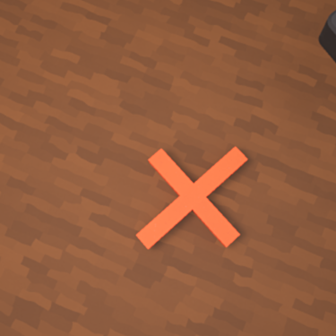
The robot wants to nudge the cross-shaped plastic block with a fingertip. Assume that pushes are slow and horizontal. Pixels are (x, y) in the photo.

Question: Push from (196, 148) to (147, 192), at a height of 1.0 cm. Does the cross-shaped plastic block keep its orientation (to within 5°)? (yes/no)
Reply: no
